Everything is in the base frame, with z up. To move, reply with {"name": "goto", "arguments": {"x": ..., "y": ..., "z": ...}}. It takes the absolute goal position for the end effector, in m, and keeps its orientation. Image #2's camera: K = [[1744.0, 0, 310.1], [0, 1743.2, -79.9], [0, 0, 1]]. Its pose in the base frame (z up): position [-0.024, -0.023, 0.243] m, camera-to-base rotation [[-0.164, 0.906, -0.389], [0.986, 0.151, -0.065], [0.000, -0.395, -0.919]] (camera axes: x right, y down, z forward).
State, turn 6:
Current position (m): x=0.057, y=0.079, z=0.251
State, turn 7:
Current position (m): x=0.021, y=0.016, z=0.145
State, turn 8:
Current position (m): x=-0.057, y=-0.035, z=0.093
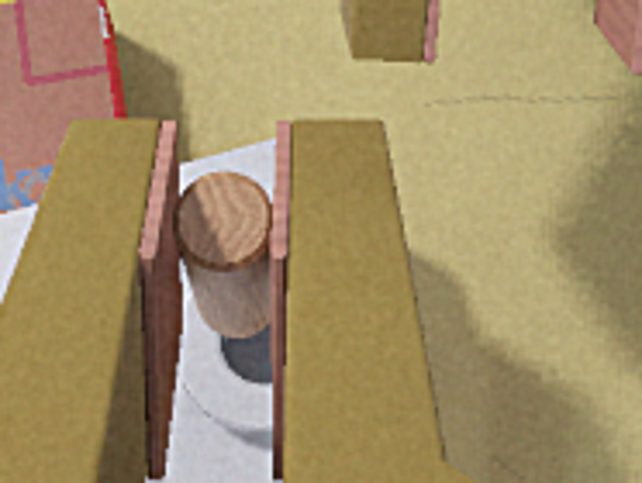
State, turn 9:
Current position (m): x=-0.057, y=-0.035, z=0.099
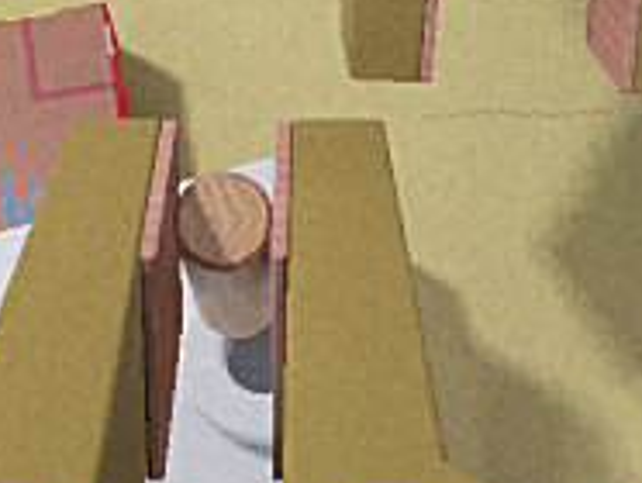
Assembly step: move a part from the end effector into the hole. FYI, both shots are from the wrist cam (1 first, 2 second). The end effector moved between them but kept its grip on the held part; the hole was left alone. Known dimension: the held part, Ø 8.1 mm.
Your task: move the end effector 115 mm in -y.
{"name": "goto", "arguments": {"x": -0.057, "y": -0.150, "z": 0.099}}
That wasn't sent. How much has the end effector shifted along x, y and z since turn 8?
x=0.000, y=0.000, z=0.006
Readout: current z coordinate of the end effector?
0.099
